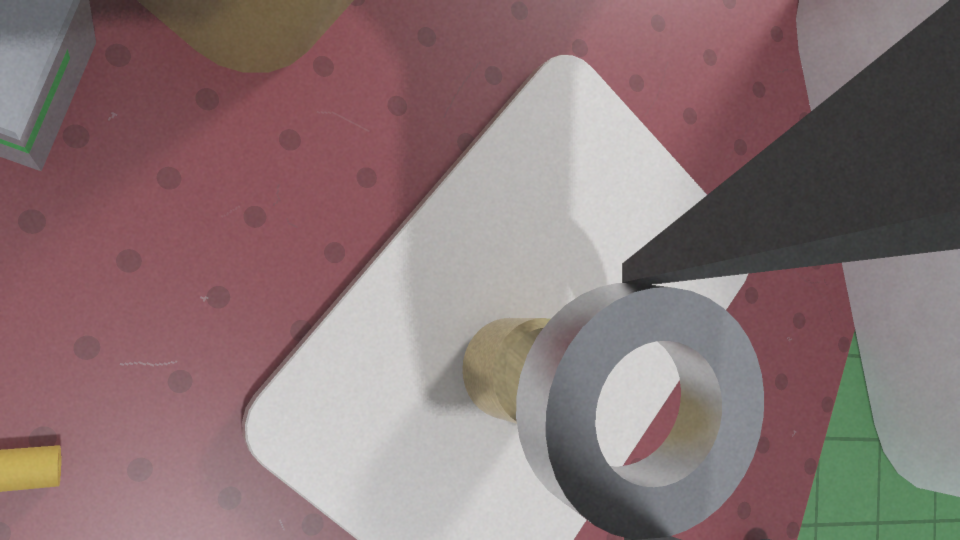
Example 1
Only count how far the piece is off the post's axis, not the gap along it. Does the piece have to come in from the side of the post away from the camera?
Yes

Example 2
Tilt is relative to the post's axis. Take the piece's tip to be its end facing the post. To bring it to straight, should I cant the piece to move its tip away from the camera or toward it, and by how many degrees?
Tip toward the camera, 1.5°

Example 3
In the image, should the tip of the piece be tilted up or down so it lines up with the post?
down

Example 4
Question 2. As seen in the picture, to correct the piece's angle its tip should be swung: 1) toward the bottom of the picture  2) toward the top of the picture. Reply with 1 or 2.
1

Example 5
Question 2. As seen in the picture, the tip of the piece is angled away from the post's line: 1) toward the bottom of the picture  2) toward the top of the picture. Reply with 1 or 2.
2

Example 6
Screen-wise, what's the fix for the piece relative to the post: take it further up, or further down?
Take it further up on the screen.

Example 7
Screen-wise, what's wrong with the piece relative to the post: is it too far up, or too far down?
It's too far down on the screen.

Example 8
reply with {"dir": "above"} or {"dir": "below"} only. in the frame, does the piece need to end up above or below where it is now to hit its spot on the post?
{"dir": "above"}
